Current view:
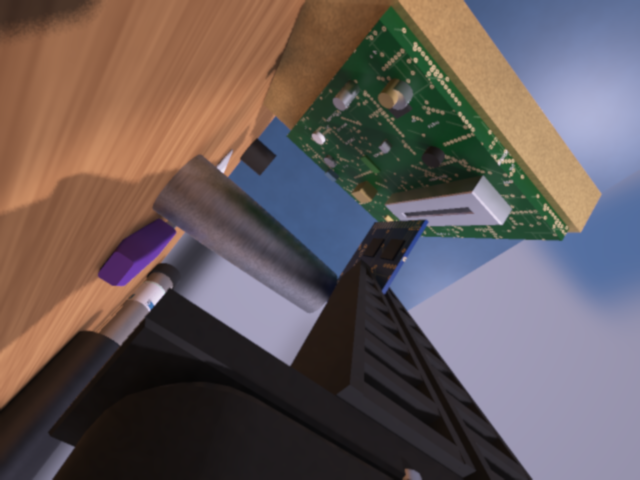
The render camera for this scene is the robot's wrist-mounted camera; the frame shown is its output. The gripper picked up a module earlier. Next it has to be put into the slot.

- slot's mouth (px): (432, 213)
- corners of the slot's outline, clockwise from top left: (402, 213), (467, 208), (472, 212), (406, 217)
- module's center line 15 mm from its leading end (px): (379, 251)
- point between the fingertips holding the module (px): (361, 277)
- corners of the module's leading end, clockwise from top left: (374, 221), (426, 218), (429, 221), (377, 223)
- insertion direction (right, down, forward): [0.59, -0.79, 0.19]
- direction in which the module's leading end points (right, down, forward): [0.55, -0.81, 0.18]
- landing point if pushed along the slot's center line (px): (409, 206)
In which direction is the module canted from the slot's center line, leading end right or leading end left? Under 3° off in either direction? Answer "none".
none
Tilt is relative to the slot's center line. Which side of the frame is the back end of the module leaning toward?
Right
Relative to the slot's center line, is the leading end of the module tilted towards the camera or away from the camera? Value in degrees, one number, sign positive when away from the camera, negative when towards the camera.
-1
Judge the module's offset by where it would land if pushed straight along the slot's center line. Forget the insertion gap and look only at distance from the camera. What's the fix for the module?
Move it toward the camera.
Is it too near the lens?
No
